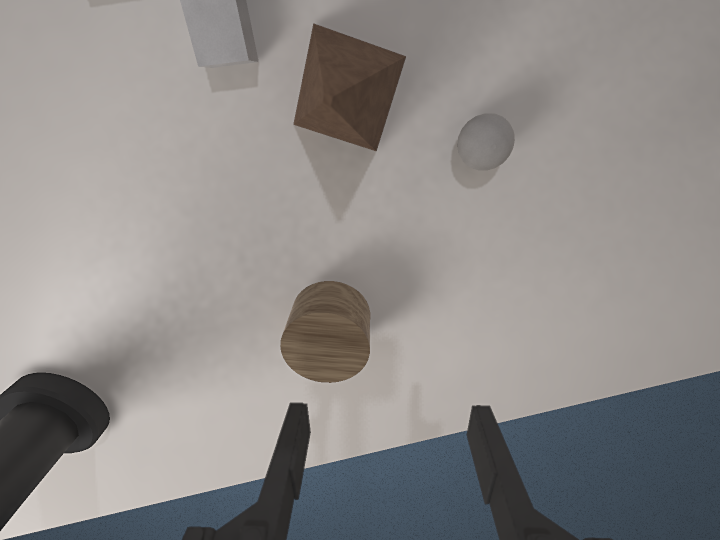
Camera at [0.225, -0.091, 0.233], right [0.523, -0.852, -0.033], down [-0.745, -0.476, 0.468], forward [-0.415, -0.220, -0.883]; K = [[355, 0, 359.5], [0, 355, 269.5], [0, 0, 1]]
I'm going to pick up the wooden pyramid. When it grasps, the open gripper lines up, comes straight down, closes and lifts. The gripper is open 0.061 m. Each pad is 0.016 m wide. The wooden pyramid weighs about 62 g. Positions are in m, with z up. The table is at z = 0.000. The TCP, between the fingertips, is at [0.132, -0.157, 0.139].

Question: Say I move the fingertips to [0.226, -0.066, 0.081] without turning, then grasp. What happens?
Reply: The fingers miss it, and close on air.

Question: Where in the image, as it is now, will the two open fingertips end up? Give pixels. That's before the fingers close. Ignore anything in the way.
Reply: [234, 40] and [401, 36]

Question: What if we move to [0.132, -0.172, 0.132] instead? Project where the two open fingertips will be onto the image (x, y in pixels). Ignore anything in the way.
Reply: [344, 416] and [493, 419]

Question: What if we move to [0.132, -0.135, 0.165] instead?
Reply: [231, 459] and [430, 463]

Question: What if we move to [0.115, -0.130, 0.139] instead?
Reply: [226, 416] and [383, 419]
